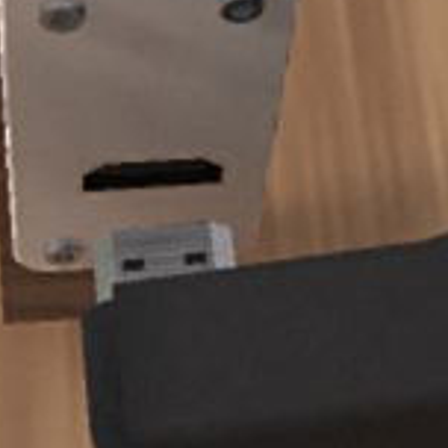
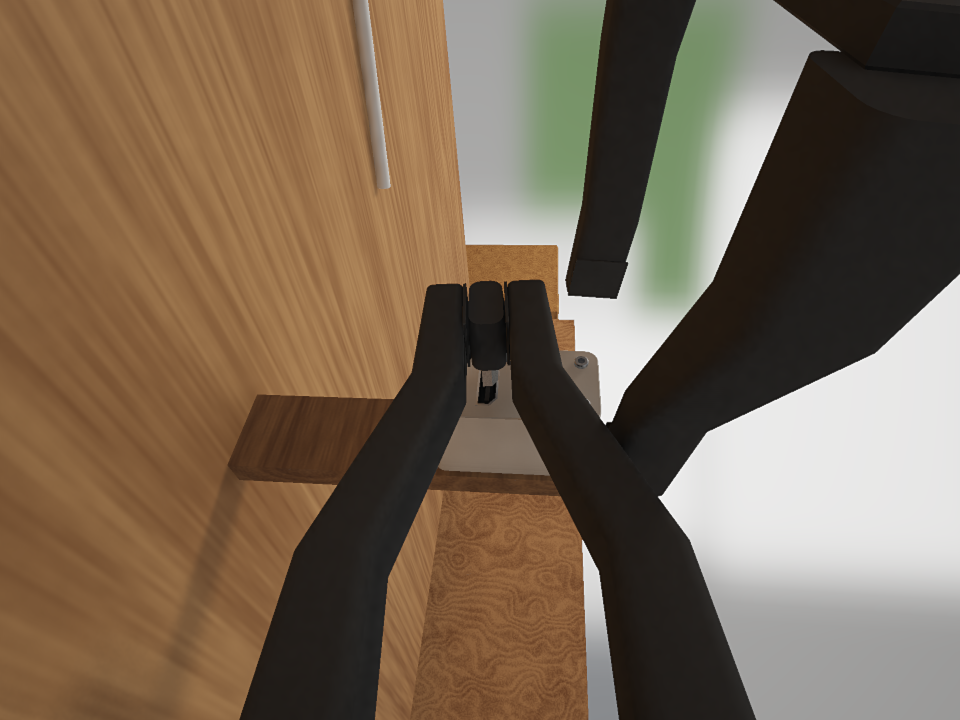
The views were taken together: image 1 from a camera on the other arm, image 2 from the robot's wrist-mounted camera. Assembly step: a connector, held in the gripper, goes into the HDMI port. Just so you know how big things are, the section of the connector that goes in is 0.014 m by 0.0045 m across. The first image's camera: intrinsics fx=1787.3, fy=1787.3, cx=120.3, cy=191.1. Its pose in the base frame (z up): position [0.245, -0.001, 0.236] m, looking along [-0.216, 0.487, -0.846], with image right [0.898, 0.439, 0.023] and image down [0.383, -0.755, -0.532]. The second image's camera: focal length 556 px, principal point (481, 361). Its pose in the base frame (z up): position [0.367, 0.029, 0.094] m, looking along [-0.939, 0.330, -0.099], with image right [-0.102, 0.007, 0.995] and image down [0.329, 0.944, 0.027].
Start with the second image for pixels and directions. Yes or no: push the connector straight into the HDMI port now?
No. Twist the connector 5 degrees clockwise, as seen from its back end. Move the connector 1.2 mm left. Then slide it straight in.
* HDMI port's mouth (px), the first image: (153, 174)
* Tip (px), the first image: (161, 236)
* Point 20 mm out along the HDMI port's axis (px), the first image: (172, 345)
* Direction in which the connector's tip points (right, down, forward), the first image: [-0.09, -0.84, 0.53]
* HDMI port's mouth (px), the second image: (488, 384)
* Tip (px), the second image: (490, 367)
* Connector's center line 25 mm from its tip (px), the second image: (486, 307)
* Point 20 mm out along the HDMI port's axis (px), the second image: (484, 341)
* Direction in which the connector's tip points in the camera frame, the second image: [0.06, 0.64, 0.77]
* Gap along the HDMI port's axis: 8.2 mm
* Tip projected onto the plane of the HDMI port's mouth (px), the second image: (491, 384)
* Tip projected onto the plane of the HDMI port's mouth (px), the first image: (153, 168)

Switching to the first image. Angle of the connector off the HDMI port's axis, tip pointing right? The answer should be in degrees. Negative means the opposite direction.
0

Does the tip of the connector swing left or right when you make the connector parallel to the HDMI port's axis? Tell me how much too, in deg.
0 degrees

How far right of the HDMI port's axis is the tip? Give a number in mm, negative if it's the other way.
+0.1
